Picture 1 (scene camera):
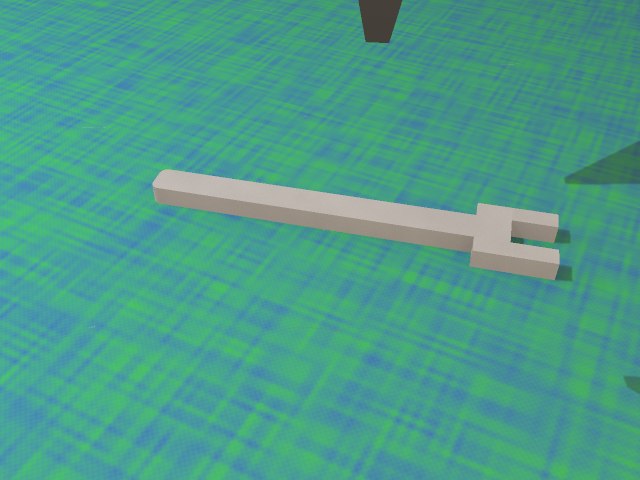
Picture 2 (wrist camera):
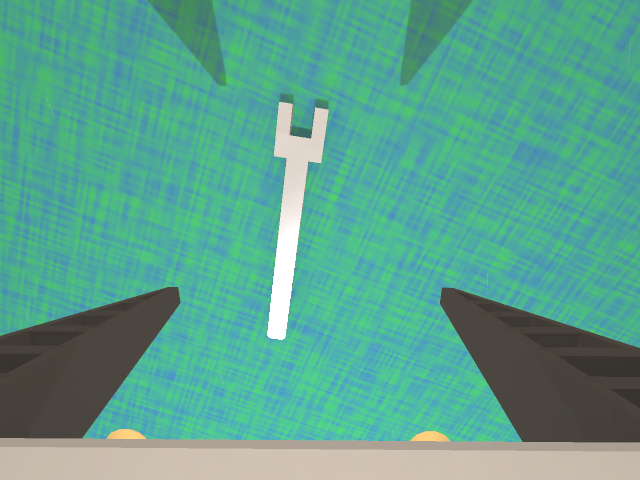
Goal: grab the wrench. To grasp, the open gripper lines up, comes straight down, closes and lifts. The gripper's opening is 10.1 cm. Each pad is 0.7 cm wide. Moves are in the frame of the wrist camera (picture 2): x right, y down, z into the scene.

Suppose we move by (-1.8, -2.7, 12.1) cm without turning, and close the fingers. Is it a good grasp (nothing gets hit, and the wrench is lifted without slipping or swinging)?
Yes
